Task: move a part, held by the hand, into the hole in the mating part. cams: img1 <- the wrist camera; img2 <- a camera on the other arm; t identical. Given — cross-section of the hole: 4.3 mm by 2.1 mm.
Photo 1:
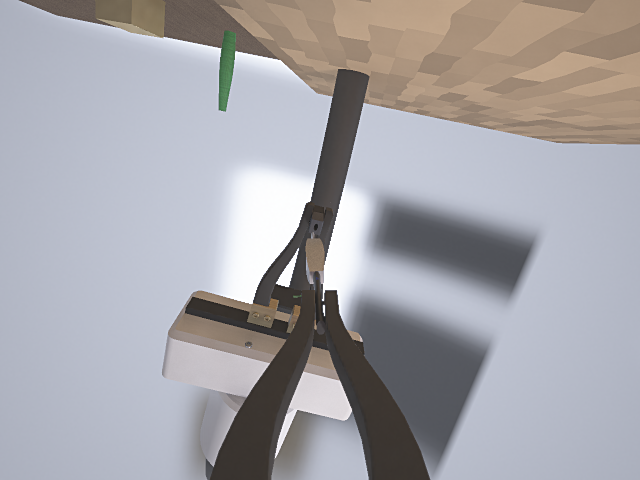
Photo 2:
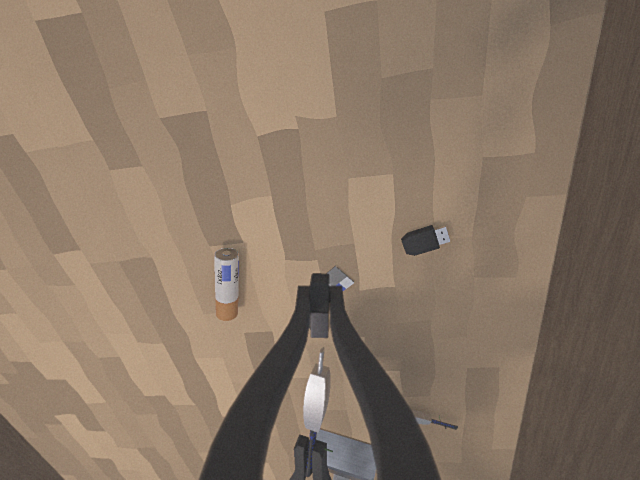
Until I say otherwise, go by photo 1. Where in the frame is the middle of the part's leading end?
[312, 235]
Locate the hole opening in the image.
[315, 227]
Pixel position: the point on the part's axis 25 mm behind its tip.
[314, 258]
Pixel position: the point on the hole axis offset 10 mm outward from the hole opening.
[315, 234]
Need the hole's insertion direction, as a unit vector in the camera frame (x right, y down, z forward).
[0.02, -0.43, 0.90]
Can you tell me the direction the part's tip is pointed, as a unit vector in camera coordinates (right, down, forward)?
[-0.06, -0.46, 0.89]
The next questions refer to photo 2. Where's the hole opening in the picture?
[319, 331]
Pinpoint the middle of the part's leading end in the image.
[322, 350]
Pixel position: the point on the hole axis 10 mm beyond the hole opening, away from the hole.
[320, 351]
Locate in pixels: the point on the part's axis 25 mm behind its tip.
[317, 396]
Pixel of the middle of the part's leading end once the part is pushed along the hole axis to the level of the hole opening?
[322, 333]
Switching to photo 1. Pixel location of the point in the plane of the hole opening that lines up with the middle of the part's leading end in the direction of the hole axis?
[313, 229]
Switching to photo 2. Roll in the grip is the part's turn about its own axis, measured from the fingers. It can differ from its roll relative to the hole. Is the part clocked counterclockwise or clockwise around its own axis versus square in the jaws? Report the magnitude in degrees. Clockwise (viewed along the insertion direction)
Can't tell exactly from this view: somewhere between 11 degrees clockwise and 26 degrees counterclockwise. I'd look again from closer, or from another side.
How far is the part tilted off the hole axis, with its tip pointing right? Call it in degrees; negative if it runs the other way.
5
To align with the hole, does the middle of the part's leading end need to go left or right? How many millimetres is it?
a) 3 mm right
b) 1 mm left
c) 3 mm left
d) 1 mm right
b
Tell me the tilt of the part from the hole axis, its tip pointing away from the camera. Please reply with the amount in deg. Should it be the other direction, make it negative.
0
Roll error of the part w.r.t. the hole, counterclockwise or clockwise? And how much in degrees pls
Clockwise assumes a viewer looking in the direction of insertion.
Hard to tell from this view: probably between 1 degree clockwise and 37 degrees counterclockwise. I'd look again from closer, or from another side.
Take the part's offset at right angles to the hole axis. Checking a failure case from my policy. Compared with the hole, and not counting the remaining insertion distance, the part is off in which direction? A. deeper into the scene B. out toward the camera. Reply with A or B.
B
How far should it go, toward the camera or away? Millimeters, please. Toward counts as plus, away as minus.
-2 mm
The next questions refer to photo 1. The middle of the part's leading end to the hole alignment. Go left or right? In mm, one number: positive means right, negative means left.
1
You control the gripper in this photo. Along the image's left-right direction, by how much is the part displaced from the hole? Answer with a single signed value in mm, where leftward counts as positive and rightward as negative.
+1 mm
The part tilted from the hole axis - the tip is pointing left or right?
left
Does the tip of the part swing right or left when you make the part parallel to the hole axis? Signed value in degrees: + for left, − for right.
-5
